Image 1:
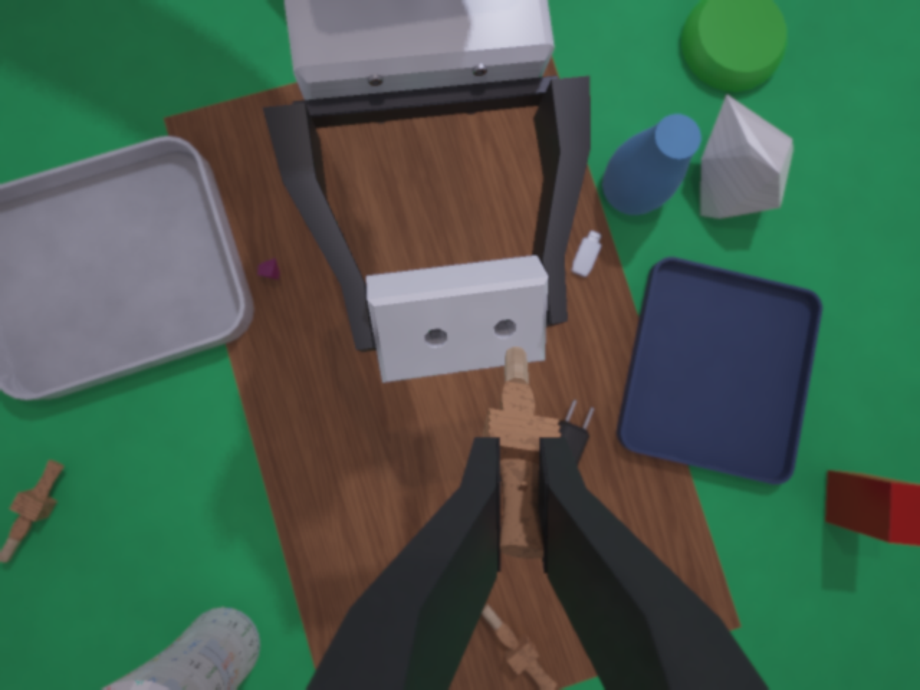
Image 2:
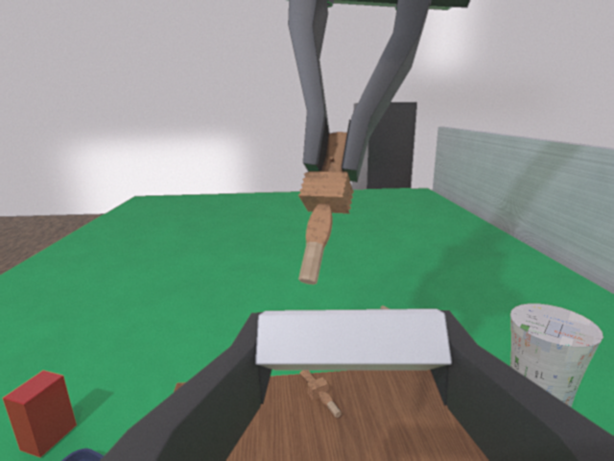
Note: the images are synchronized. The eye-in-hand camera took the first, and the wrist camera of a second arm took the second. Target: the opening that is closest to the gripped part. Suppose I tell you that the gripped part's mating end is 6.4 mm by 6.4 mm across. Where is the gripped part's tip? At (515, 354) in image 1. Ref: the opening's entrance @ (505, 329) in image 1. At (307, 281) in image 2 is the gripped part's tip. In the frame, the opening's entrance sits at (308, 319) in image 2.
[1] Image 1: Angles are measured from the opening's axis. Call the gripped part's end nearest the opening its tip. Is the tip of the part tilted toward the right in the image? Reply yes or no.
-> yes

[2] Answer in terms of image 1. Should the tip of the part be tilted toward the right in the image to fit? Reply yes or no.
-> no

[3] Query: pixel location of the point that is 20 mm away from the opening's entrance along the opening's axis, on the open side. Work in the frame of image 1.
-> (519, 366)

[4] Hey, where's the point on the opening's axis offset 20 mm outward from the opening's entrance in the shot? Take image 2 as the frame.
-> (308, 265)

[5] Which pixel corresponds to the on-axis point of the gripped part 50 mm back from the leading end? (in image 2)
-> (332, 168)

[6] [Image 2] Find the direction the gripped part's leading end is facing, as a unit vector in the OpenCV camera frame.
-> [-0.21, 0.90, -0.39]

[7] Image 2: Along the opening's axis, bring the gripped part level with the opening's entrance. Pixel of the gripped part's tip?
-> (307, 319)

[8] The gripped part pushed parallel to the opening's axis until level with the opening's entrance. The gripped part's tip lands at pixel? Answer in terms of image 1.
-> (506, 329)

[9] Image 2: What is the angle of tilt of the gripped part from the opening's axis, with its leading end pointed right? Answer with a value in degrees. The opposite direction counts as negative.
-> -12

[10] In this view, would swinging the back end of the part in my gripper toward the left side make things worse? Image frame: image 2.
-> No
